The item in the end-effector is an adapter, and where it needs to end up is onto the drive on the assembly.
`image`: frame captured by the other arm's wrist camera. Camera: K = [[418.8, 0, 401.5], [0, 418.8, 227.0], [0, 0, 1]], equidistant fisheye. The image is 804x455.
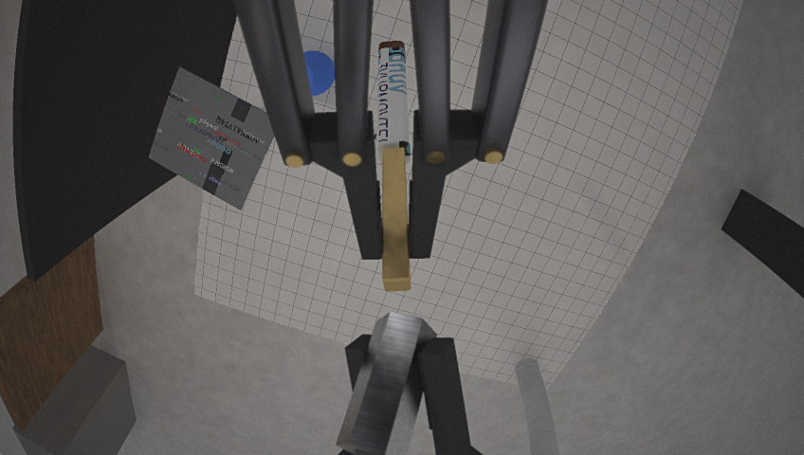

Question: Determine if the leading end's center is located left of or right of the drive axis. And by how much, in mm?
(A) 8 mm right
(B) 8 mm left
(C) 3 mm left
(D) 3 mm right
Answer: D
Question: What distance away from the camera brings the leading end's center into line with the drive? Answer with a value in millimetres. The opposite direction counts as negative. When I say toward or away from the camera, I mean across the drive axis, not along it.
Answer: -3
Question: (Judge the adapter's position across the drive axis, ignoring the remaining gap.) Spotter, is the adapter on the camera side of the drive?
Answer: No
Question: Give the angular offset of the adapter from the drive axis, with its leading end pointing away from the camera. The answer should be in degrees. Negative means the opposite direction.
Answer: 6.5
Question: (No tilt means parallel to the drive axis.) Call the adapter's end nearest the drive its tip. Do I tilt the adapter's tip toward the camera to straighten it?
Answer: Yes.
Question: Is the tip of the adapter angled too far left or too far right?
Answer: Too far right
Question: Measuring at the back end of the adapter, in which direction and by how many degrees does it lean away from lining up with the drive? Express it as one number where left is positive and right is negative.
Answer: +15.9°
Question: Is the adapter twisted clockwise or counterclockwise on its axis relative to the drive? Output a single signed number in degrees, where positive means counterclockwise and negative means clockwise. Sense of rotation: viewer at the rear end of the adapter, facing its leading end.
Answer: -2.2
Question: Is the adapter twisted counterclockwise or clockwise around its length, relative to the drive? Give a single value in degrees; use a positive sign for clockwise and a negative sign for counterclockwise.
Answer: 2.2
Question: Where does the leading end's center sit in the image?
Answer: (406, 327)
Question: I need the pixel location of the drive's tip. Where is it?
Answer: (396, 286)
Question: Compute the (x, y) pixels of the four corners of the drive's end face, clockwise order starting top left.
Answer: (384, 281), (407, 280), (408, 290), (386, 291)
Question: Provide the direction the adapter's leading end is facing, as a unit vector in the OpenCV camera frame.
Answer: [0.25, -0.74, 0.63]
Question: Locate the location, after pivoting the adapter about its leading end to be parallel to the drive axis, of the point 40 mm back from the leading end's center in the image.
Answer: (410, 444)
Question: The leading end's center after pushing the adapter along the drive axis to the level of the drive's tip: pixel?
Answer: (405, 289)
